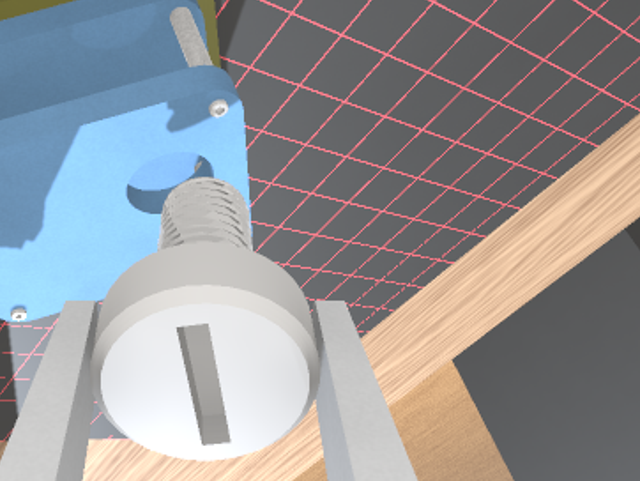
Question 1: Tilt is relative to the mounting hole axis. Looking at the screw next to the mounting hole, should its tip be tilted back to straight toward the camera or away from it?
Its tip should be tilted back toward the camera.

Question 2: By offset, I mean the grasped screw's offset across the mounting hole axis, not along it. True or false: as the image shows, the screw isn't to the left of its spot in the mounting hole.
True

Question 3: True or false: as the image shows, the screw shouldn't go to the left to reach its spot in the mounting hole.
False

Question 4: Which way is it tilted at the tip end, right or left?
right
